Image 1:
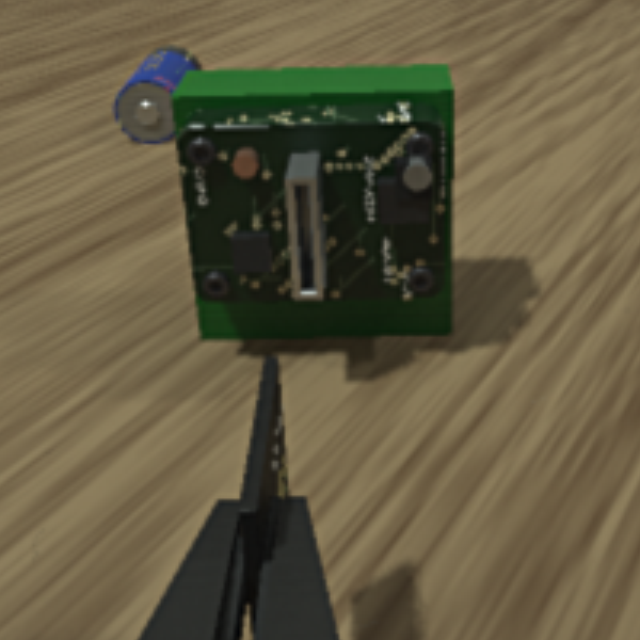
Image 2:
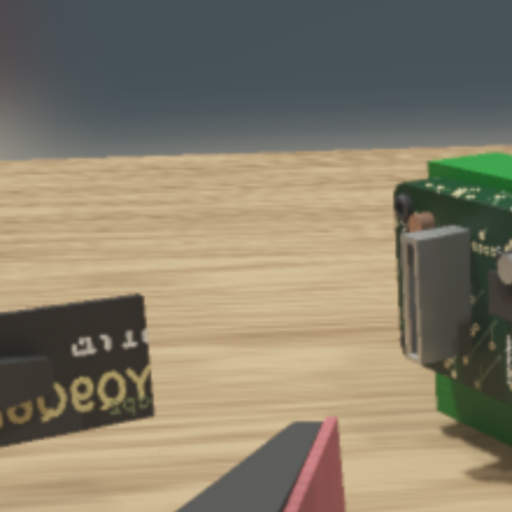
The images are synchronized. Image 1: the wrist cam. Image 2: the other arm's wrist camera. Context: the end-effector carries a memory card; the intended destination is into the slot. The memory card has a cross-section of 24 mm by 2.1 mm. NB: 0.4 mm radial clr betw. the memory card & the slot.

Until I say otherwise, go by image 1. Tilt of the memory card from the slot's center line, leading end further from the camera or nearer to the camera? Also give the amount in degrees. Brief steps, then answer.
If it were straight, the memory card would be seen about 39° from end-on
It's seen about 36° from end-on
Its back end leans 39 - 36 = 3° nearer to the camera, so its leading end points further from the camera
So: further, 3 degrees

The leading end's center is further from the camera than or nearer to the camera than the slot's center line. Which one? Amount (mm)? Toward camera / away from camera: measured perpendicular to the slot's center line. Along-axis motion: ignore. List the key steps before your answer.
Image 1: leading end at [277, 426], slot at [304, 240]
Image 2: leading end at [147, 355], slot at [411, 300]
Let g be the gap along the axis, d the offset away from image 1's camera, and s the offset to the right in image 1
s ≈ 0.2 mm
In image 1 it looks 27.7 mm out along the axis: 0.46 g + 0.89 d = 27.7
In image 2 it looks 51.4 mm out along the axis: 0.85 g + 0.26 d - 0.46 s = 51.4
Solving: g = 60.6 mm, d = -0.2 mm
So: nearer, 0.2 mm
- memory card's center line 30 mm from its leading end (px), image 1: [256, 580]
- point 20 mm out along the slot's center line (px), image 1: [297, 289]
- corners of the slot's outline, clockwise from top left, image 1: [294, 186], [308, 185], [314, 292], [301, 292]
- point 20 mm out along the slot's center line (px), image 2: [331, 317]
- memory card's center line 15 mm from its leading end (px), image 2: [70, 369]
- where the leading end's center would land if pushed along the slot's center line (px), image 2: [411, 301]
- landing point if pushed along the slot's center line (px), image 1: [305, 240]
